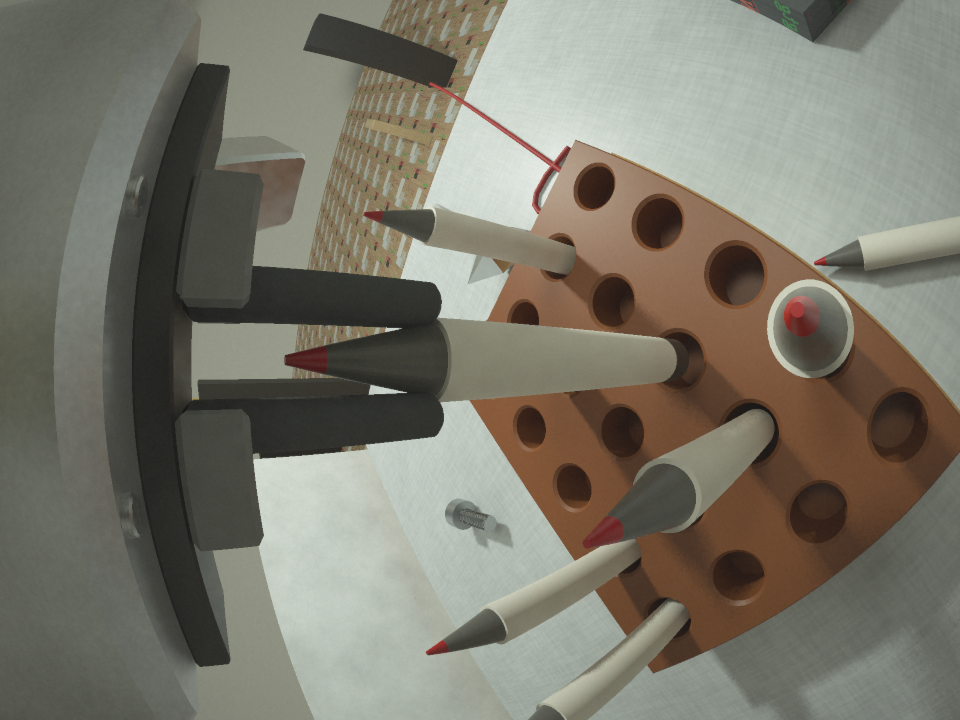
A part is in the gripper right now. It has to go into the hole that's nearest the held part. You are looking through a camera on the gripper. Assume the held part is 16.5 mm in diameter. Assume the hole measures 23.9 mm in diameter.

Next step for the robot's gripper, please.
It's lined up and straight, so guide it straight in.
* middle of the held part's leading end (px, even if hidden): [671, 360]
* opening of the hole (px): [676, 360]
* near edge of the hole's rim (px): [702, 360]
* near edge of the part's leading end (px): [687, 360]
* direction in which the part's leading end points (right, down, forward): [0.80, 0.00, 0.60]
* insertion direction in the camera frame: [0.80, 0.00, 0.60]
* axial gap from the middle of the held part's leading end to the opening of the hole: 8.3 mm
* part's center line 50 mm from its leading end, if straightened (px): [601, 360]
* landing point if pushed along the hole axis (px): [679, 360]
